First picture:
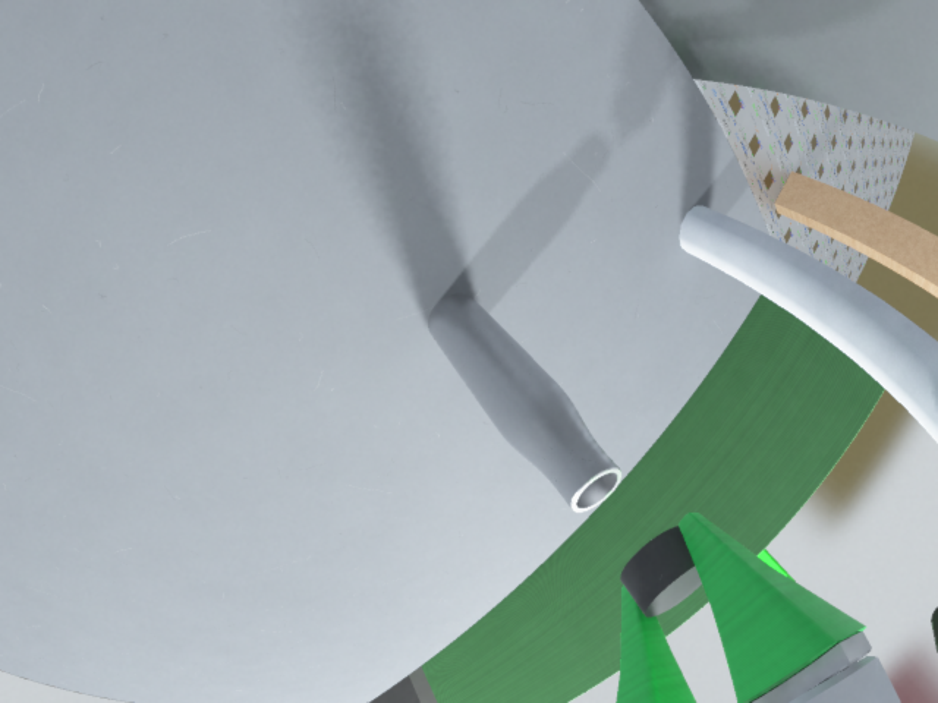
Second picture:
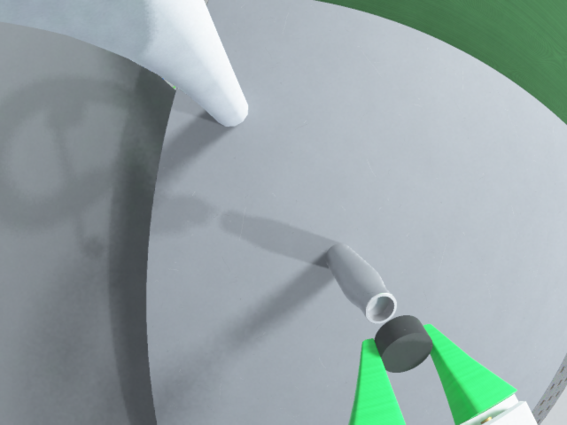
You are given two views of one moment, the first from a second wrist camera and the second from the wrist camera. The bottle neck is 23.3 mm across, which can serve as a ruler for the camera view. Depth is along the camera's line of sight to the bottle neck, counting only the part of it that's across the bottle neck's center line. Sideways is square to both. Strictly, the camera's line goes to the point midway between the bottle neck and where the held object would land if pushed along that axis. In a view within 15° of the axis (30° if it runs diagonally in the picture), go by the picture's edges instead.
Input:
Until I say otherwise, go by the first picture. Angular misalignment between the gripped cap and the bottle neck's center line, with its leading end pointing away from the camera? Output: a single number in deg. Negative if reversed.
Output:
8
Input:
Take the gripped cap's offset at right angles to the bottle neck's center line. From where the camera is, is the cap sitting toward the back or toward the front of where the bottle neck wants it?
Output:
front
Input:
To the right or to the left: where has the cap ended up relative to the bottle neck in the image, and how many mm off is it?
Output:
To the right, 1.4 mm
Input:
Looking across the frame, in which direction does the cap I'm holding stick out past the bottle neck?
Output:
To the right.
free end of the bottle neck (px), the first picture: (597, 491)
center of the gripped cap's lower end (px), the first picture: (655, 555)
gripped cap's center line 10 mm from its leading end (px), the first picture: (672, 576)
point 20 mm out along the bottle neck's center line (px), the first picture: (629, 530)
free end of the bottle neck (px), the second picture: (381, 309)
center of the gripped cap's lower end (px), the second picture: (398, 335)
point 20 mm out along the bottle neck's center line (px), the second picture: (392, 323)
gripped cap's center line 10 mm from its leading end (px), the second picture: (404, 347)
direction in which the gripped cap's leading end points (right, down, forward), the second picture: [0.06, -0.22, 0.97]
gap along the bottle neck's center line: 33.5 mm
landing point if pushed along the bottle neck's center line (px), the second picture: (378, 309)
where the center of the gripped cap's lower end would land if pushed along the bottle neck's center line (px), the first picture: (599, 487)
